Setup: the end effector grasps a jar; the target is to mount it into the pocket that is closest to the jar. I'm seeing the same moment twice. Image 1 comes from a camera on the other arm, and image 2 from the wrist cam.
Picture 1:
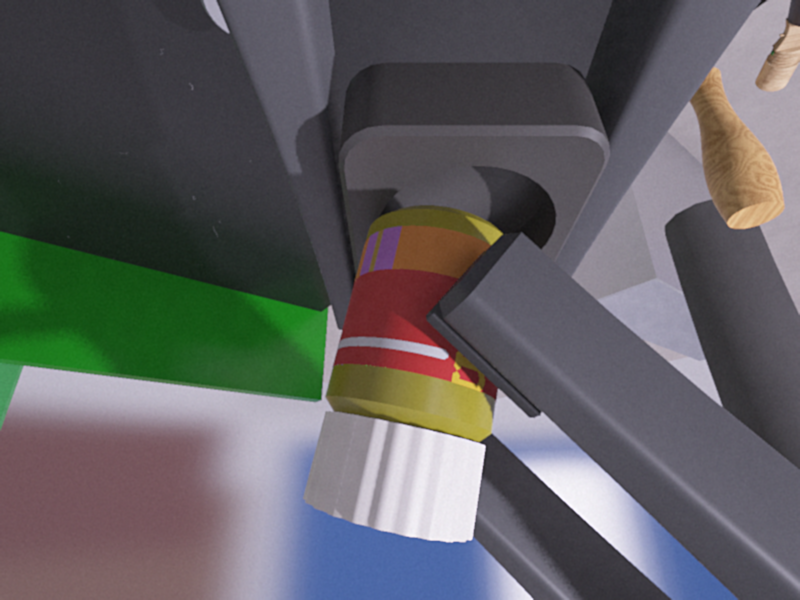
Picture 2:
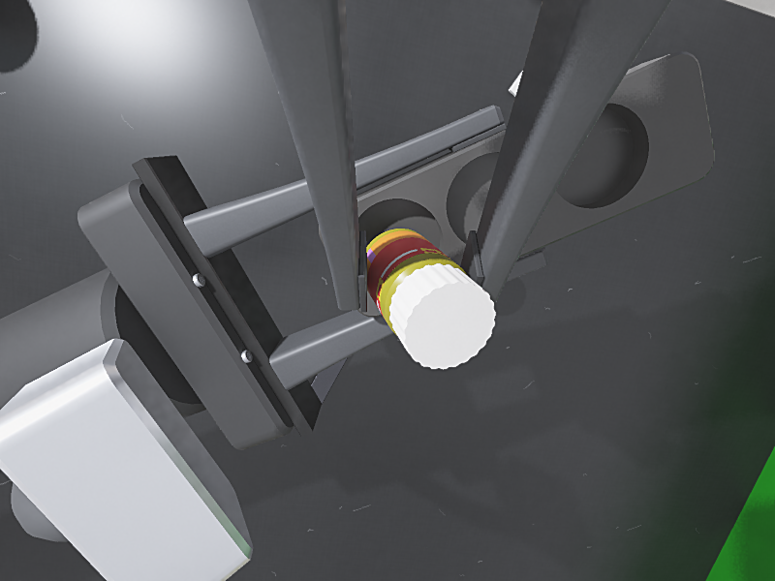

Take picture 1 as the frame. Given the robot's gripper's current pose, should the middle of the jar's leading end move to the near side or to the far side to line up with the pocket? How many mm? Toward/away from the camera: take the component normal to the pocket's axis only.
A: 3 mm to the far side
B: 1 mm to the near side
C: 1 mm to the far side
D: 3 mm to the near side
A
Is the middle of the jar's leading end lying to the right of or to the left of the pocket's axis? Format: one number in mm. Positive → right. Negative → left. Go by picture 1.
-4
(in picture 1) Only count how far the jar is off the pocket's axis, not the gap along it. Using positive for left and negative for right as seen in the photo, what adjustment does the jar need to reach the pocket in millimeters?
-4 mm
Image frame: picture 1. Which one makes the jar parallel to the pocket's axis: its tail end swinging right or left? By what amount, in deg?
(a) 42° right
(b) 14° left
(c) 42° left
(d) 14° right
d
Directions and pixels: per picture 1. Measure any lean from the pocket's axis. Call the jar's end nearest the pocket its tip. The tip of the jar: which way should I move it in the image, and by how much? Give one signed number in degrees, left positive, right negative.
14°
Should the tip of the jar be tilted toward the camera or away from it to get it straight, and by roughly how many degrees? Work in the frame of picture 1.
Away from the camera, 10°
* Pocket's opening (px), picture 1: (464, 234)
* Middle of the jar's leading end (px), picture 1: (442, 239)
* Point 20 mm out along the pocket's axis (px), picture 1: (473, 332)
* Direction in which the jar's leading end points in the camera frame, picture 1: [0.21, -0.93, 0.31]
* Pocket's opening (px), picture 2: (396, 246)
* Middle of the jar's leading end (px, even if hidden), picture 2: (395, 263)
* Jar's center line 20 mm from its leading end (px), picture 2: (416, 287)
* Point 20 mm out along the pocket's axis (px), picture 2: (399, 261)
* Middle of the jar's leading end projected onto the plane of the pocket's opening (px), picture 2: (395, 261)
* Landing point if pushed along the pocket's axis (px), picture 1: (441, 225)
